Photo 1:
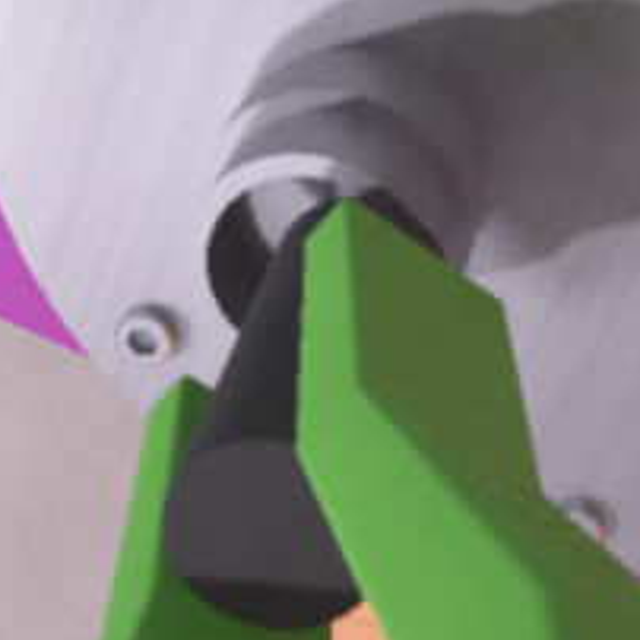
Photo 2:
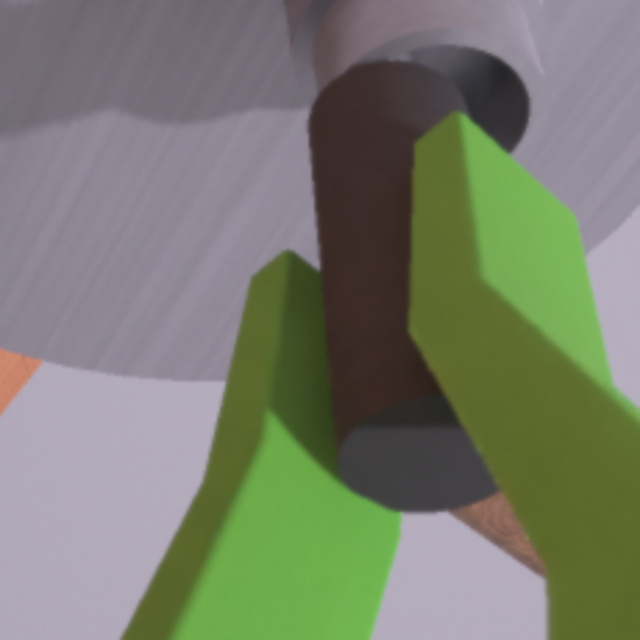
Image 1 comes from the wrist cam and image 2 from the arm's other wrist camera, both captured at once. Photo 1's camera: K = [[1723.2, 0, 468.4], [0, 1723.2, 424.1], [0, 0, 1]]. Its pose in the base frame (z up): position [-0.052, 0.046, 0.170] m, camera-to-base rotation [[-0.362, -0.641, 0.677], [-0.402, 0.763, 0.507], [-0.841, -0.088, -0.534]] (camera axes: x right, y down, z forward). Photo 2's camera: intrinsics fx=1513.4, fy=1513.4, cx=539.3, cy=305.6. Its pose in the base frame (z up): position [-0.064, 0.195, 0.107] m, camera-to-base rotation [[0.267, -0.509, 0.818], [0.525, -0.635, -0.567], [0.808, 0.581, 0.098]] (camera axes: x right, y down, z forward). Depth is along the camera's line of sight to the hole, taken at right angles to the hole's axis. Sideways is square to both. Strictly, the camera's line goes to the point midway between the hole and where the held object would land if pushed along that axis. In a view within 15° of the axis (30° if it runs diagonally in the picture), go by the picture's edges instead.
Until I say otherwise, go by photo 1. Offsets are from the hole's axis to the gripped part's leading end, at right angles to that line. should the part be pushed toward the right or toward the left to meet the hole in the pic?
toward the left

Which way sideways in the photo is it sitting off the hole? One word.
right

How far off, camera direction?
2.0 mm too close to the camera.
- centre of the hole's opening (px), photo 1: (307, 273)
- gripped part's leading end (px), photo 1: (361, 278)
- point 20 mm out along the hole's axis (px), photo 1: (254, 383)
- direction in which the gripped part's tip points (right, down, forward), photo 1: [0.09, -0.51, 0.86]
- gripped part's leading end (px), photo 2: (388, 124)
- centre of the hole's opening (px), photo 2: (437, 120)
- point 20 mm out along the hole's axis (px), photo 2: (471, 268)
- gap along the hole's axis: 0.4 mm
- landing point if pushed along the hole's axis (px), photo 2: (388, 121)
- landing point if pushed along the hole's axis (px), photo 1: (362, 276)

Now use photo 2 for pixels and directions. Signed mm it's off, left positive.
4.7 mm

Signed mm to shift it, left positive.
-4.7 mm
